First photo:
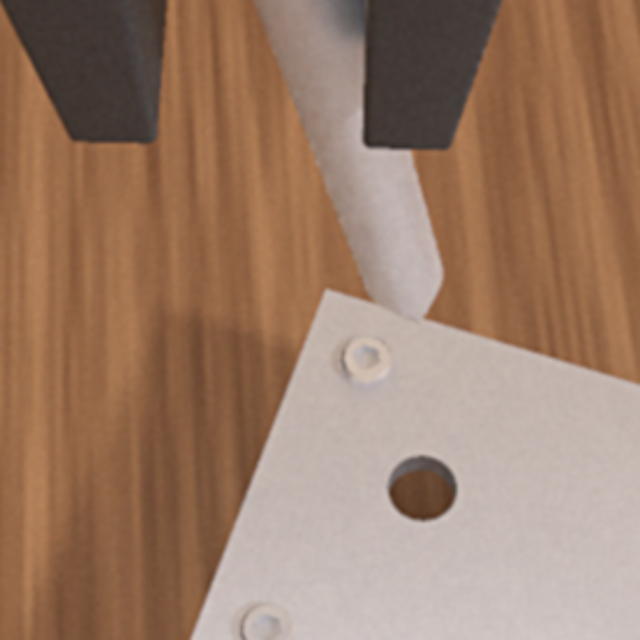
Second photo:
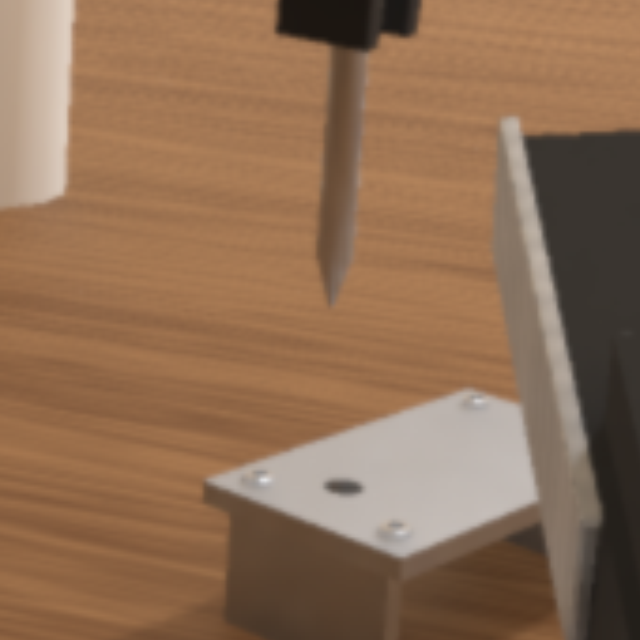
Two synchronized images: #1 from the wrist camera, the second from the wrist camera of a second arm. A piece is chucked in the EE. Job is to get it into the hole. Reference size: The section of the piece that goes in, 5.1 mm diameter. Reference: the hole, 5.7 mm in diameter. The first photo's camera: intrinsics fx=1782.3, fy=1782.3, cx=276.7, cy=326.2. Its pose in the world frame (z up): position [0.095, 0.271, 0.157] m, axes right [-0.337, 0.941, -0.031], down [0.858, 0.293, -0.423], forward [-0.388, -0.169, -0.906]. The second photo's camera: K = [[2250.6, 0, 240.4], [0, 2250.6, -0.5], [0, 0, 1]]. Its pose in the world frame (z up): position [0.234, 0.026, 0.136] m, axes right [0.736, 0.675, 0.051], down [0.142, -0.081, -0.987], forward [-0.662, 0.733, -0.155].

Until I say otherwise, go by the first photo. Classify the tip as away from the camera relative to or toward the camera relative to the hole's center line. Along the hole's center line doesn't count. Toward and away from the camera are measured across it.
Away

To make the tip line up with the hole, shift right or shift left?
Right

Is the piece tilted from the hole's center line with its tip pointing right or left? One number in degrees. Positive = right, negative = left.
+9

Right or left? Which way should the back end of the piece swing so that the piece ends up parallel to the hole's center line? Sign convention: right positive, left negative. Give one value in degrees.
+9

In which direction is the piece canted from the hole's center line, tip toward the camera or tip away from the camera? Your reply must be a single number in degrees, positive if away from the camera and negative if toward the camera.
+5

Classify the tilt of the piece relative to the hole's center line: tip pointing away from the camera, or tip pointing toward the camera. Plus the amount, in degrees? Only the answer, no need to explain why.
Away, 5 deg
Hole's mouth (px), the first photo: (422, 488)
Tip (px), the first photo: (417, 317)
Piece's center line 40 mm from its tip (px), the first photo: (318, 20)
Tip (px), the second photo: (331, 306)
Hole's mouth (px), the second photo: (343, 487)
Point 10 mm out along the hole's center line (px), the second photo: (348, 418)
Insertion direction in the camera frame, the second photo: [-0.05, 0.99, 0.16]
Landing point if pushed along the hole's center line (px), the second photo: (320, 486)
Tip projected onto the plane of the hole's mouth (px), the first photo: (404, 453)
